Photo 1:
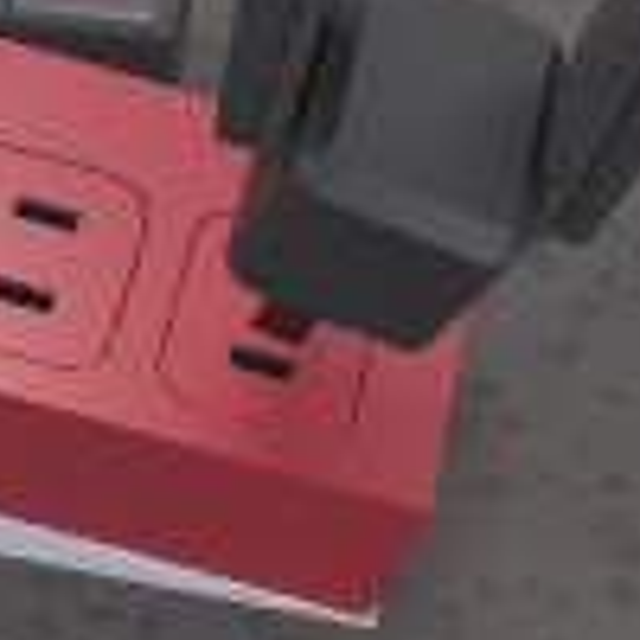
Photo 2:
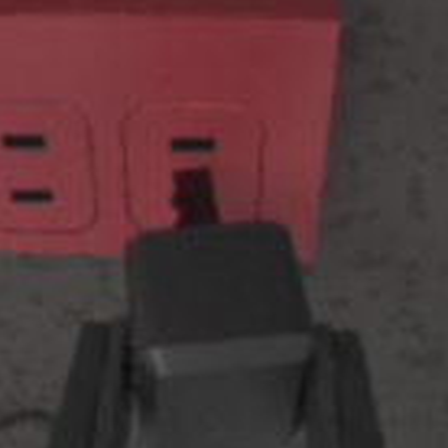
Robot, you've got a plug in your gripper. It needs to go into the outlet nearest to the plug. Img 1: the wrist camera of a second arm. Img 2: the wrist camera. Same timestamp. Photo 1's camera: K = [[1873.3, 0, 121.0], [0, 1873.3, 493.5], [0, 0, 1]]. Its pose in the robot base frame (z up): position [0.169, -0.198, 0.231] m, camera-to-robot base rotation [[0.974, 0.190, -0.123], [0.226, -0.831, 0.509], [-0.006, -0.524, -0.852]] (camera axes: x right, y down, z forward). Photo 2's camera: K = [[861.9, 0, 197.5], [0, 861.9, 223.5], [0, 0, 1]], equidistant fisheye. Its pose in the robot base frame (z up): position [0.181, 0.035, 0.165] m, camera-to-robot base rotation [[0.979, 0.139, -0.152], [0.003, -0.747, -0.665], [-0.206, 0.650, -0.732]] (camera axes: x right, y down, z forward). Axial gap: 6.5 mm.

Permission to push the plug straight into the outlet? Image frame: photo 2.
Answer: No. Tilt the plug's rear end 10 degrees left and 6 degrees closer to the camera, pivoting on its tip. Then slide it straight in.
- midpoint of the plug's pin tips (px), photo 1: (285, 288)
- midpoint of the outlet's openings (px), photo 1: (272, 321)
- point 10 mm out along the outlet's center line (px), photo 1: (291, 273)
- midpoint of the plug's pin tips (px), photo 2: (190, 196)
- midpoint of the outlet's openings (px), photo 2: (192, 174)
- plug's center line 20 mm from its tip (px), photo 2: (205, 287)
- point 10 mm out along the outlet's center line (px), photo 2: (189, 211)
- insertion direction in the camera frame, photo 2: [0.04, -0.66, 0.75]
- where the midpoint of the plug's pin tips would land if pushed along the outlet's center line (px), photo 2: (192, 173)
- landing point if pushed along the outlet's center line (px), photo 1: (273, 319)
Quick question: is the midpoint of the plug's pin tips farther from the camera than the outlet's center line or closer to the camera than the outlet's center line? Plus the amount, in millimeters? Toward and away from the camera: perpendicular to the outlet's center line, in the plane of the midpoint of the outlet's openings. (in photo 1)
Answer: 0 mm
